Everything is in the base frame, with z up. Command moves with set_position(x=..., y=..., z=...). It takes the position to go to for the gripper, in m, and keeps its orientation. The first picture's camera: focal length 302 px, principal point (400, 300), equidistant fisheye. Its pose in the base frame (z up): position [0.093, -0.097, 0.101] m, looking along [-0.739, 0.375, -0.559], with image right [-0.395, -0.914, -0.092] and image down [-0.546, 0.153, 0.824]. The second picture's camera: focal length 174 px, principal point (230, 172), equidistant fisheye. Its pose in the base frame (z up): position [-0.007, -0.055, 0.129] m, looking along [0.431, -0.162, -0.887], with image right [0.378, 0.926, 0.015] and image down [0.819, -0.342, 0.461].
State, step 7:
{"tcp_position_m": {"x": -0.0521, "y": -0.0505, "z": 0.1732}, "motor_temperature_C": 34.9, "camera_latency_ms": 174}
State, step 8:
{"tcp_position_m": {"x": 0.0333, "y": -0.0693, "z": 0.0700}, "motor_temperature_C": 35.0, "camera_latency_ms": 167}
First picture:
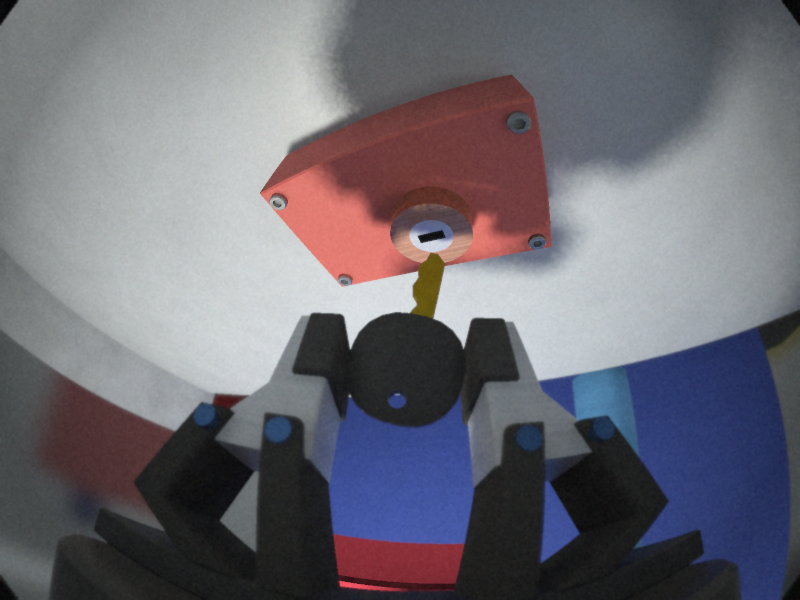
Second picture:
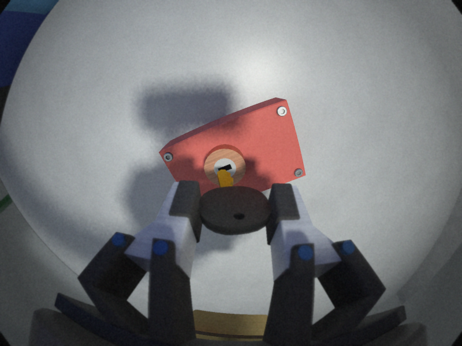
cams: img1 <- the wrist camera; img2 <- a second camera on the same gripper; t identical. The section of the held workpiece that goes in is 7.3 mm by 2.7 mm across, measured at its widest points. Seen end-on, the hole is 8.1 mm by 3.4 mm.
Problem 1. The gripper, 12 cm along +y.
set_position(x=0.0333, y=0.0507, z=0.0700)
